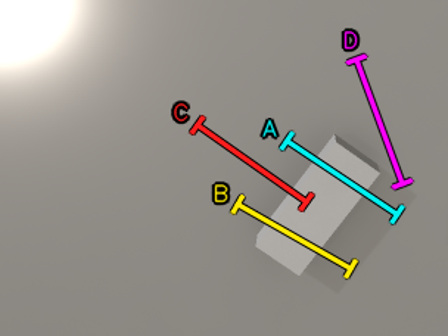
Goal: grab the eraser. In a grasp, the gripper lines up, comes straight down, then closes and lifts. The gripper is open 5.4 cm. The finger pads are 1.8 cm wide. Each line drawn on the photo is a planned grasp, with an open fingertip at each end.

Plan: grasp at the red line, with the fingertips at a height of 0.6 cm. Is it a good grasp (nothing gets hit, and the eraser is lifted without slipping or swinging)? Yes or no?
No
